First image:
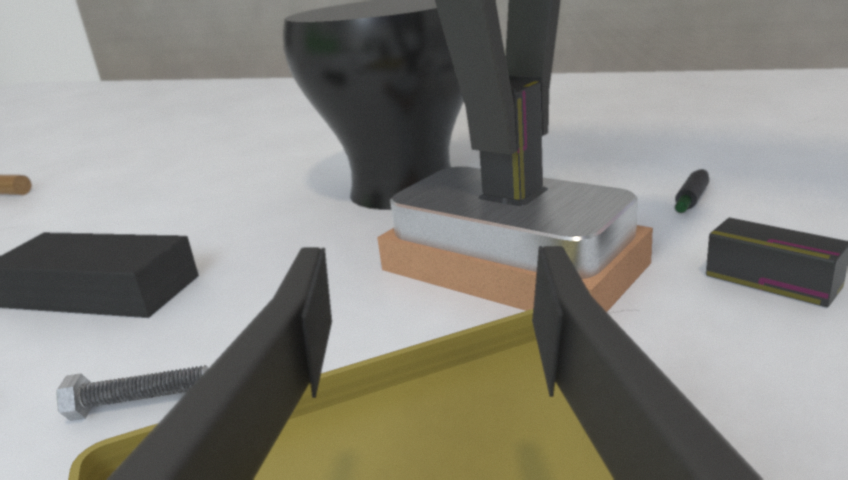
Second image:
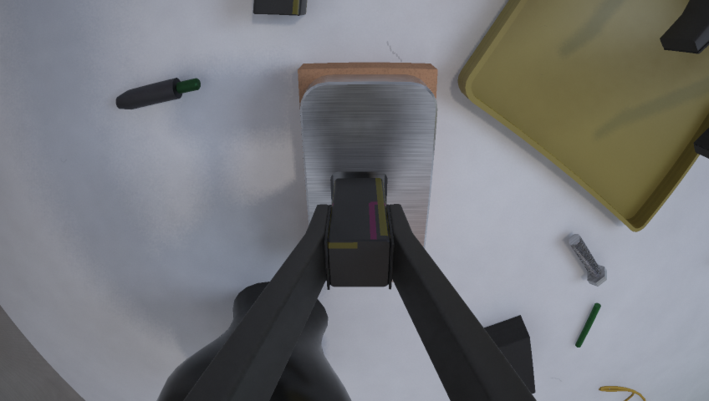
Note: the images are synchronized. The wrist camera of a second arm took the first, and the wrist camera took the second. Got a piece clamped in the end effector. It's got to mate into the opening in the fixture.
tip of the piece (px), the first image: [512, 189]
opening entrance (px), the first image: [513, 193]
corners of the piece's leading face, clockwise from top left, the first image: [482, 194], [505, 179], [543, 185], [520, 200]
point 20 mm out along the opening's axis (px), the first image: [510, 144]
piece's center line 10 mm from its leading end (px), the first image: [511, 165]
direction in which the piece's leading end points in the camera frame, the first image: [0.10, 0.90, 0.42]
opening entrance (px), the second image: [359, 196]
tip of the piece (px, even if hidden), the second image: [359, 198]
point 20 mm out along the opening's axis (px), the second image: [359, 224]
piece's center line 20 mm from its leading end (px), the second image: [359, 226]
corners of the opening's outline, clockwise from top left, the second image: [330, 171], [387, 171], [386, 220], [332, 220]
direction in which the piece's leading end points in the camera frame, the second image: [0.01, -0.49, 0.87]
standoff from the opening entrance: 1.3 mm
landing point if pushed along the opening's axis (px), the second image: [359, 197]
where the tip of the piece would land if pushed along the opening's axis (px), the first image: [512, 193]
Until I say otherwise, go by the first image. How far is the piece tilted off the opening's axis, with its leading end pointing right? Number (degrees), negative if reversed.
0
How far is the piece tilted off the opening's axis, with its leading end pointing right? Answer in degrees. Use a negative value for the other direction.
0
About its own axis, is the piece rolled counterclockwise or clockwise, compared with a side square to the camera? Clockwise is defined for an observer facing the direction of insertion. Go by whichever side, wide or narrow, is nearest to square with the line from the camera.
clockwise
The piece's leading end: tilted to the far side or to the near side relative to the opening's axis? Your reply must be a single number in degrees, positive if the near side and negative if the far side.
0
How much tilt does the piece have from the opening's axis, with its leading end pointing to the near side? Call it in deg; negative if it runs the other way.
0
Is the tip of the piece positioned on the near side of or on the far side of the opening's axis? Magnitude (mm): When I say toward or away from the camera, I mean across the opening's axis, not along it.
far side, 0.1 mm
